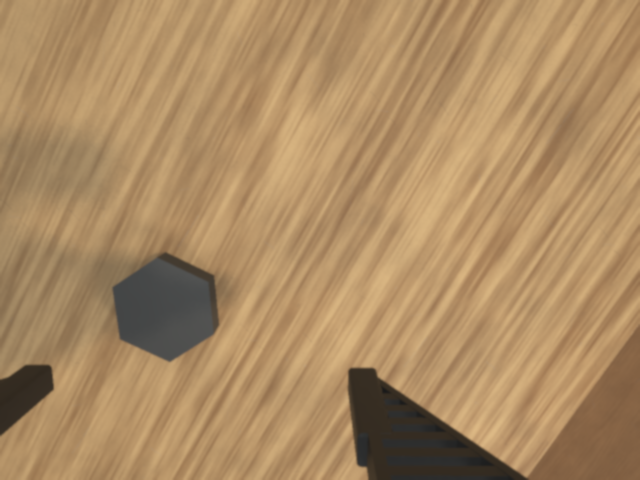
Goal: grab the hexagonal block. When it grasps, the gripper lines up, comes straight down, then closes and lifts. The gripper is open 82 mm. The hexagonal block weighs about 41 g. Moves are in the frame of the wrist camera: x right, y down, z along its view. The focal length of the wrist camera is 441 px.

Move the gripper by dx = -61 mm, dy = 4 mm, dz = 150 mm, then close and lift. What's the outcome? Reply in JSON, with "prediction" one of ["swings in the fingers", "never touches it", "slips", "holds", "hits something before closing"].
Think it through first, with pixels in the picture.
Open fingertips: (102, 307) and (234, 309)
Their height above the table: 11 mm
Way in: clear.
The fingers overlap it by 5 mm from their tips.
Width at the pads: 58 mm
Once gripped, the pads press on it head-on.
Weight: about 41 g
Center of mass: (167, 306), 1 mm horizontally from the middle of where it's gripped
The pads can hold that.
Answer: {"prediction": "holds"}

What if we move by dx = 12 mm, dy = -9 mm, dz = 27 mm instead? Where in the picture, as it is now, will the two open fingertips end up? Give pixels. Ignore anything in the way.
(136, 327) and (377, 329)

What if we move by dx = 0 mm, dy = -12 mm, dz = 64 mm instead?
(145, 301) and (338, 303)
